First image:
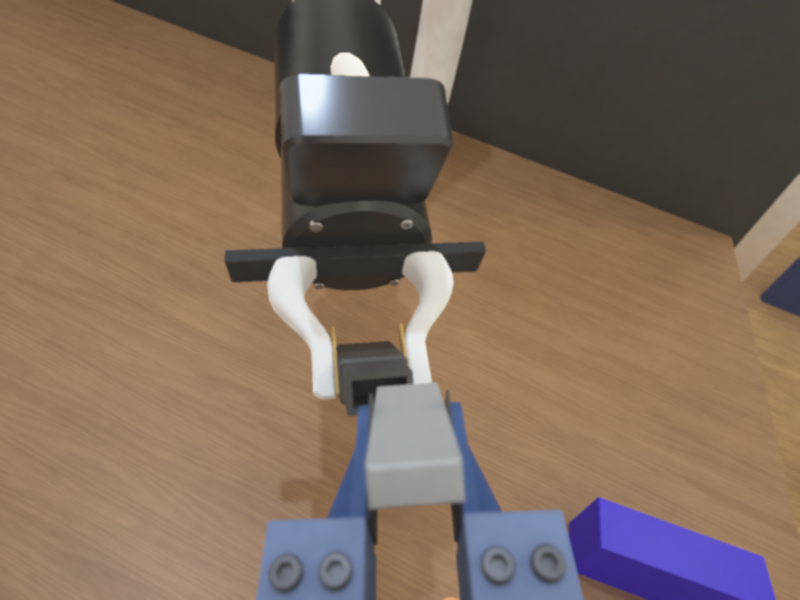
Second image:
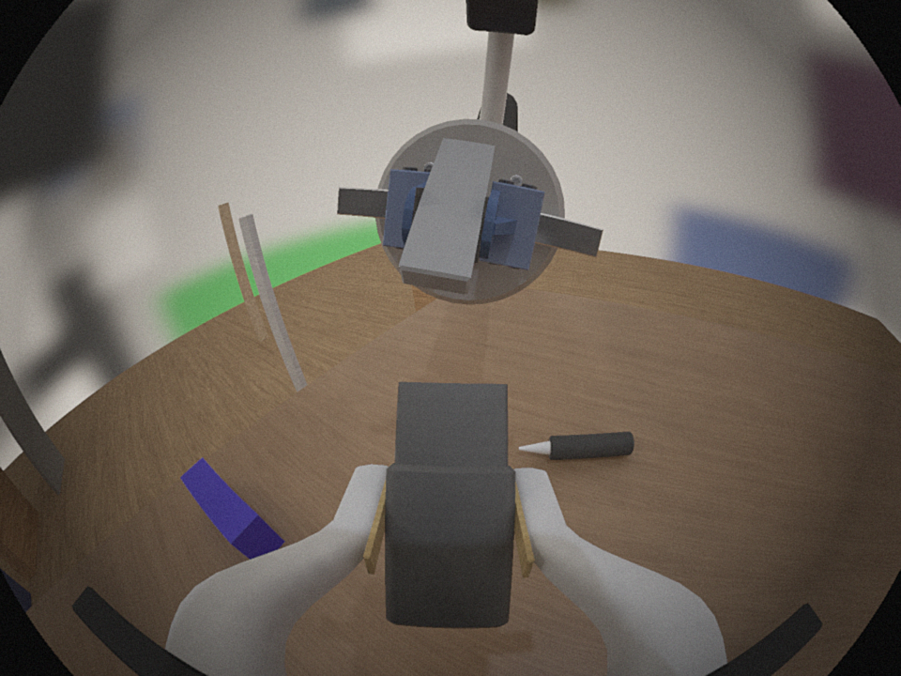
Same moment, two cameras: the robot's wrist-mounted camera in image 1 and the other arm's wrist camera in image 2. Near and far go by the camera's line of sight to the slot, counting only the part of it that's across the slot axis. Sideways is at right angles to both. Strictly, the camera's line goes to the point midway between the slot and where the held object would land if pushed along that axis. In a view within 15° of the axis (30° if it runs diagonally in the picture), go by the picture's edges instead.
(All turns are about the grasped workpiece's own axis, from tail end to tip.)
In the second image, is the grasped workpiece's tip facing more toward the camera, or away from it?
Toward

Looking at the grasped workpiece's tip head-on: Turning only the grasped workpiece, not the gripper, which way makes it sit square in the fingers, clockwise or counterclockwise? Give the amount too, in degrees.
Counterclockwise, 2.0°
